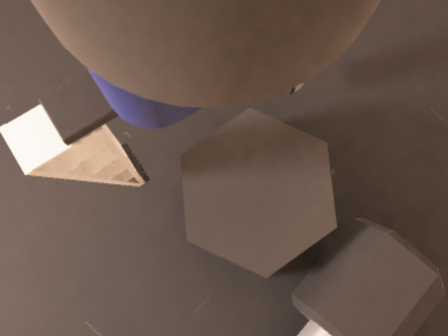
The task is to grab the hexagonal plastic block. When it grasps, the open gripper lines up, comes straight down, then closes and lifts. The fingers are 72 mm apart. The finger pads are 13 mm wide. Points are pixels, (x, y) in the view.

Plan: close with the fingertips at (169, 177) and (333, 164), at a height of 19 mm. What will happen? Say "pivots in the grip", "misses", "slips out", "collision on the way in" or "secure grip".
secure grip
